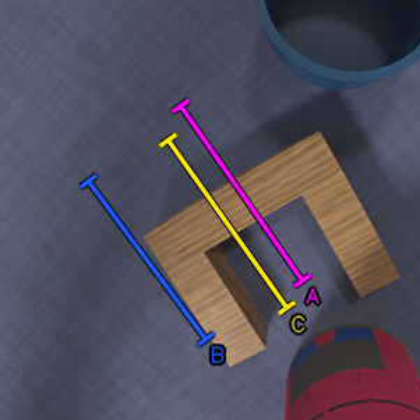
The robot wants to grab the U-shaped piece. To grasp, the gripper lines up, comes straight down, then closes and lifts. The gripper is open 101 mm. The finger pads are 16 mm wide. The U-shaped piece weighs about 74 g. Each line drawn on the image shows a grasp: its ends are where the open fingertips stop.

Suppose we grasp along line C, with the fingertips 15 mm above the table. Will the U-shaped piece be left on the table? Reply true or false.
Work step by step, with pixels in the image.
Open fingertips: (168, 140) and (286, 307)
Way in: clear.
The fingers overlap it by 13 mm from their tips.
Width at the pads: 21 mm
Once gripped, the pads press on it head-on.
Weight: about 74 g
Center of mass: (265, 236), 24 mm horizontally from the middle of where it's gripped
The pads can hold that.
Answer: false
